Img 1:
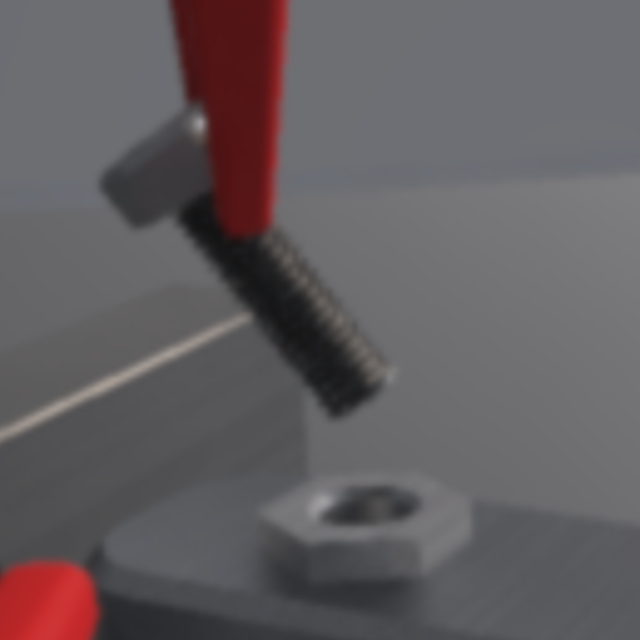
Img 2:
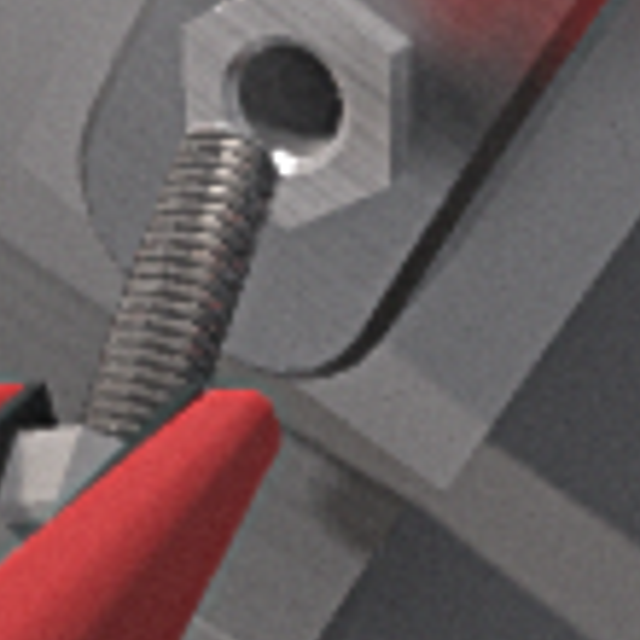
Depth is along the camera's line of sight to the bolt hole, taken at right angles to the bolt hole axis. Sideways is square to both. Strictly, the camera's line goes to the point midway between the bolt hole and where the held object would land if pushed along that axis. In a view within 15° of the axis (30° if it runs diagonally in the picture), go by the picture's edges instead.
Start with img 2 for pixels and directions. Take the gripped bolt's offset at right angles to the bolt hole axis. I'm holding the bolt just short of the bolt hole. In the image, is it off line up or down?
down

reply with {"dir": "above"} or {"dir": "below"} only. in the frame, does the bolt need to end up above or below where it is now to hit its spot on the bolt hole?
{"dir": "above"}

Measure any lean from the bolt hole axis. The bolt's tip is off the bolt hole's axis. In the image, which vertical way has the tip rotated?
Up

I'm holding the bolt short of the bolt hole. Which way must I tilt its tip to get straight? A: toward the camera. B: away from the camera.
B

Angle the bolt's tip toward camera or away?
away

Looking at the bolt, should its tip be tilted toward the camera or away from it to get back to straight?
away

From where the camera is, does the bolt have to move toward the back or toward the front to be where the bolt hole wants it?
back

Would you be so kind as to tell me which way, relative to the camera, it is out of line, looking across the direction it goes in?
Toward the camera
